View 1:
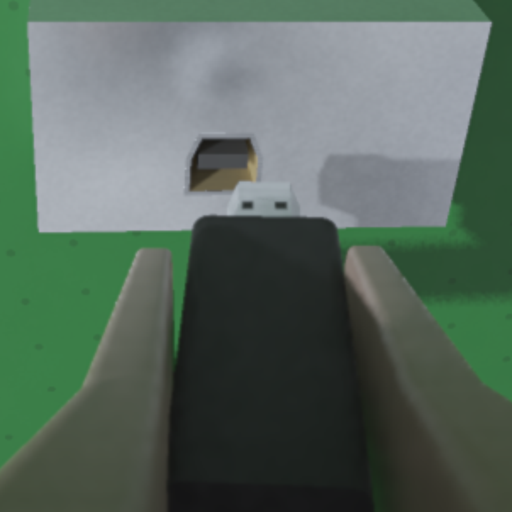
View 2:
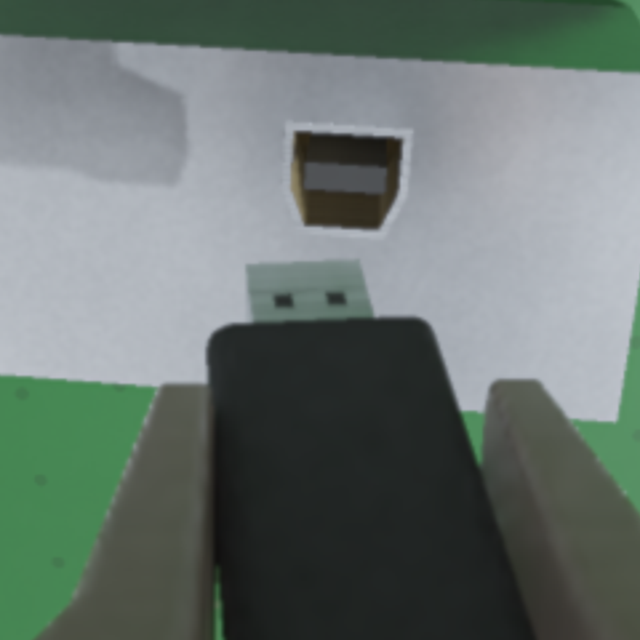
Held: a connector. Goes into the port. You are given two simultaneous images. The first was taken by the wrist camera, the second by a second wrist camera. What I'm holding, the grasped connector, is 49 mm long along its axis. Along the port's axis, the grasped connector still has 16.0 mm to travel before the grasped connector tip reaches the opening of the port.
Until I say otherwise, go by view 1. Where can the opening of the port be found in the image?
[224, 164]

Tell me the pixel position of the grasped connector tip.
[263, 210]

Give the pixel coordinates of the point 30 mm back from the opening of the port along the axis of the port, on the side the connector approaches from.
[257, 317]

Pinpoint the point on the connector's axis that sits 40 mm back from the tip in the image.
[264, 456]

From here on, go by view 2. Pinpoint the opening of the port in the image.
[344, 181]

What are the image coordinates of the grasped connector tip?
[301, 305]

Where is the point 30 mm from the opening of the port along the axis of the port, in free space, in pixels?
[331, 342]

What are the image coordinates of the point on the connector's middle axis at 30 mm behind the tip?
[353, 577]

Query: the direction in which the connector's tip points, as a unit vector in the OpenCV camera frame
[-0.05, -0.51, 0.86]

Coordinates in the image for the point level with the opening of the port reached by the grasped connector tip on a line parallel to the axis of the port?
[311, 224]

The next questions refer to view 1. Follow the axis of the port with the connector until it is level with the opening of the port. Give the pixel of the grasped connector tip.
[244, 138]

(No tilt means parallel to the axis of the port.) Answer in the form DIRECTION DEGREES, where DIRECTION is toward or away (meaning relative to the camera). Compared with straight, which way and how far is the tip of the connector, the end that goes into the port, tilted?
away 8

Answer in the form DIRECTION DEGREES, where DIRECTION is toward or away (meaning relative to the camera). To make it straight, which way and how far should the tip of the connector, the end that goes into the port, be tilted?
toward 8

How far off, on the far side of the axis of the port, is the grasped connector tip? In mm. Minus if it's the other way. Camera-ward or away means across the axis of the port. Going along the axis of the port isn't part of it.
-3.1

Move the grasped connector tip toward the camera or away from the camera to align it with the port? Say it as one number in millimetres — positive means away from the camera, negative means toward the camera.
+3.1

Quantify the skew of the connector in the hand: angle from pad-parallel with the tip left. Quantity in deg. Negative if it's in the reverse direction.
-4

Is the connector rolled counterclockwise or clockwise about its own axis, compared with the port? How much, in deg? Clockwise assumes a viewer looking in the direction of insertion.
counterclockwise, 3 deg

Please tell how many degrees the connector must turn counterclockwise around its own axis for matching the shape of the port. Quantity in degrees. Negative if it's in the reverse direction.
-3

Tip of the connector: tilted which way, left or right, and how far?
7° to the right

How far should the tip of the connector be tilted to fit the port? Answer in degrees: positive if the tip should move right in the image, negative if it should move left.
-7°

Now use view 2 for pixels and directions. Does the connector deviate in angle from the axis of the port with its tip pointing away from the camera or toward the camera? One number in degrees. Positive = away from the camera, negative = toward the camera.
-5

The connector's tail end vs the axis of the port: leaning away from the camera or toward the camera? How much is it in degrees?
away, 5 deg

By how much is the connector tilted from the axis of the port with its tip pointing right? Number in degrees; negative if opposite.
-9

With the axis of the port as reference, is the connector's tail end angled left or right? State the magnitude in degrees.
right, 9 deg
